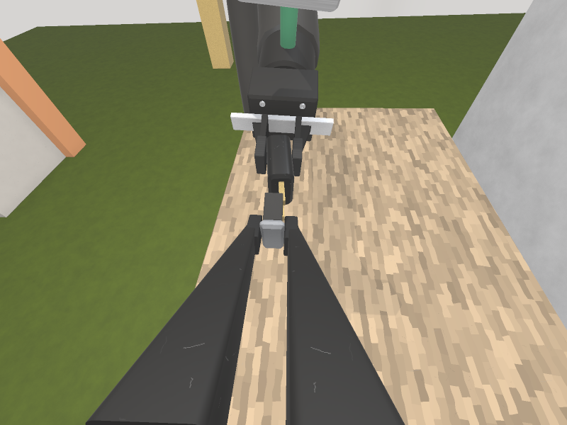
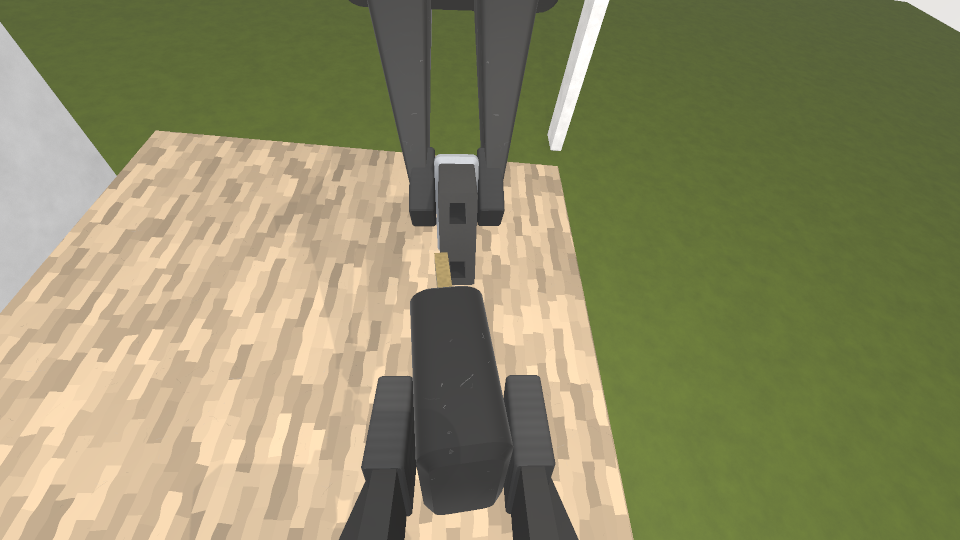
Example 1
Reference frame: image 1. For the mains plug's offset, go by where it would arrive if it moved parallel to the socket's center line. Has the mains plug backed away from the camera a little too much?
Yes

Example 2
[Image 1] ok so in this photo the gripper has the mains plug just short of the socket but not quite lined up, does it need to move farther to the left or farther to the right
farther to the left

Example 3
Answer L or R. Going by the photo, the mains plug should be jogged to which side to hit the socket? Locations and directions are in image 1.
L

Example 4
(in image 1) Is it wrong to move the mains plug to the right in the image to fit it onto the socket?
Yes

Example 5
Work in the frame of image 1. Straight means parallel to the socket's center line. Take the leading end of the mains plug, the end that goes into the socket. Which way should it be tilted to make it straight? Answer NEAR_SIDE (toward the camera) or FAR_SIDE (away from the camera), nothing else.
FAR_SIDE

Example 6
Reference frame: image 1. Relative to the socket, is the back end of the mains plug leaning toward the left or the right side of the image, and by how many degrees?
Toward the left side, 5 degrees

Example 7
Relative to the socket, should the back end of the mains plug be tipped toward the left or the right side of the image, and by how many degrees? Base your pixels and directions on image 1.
Toward the right side, 5 degrees

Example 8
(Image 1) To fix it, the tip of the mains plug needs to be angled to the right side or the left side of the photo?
It needs to be angled to the left side.
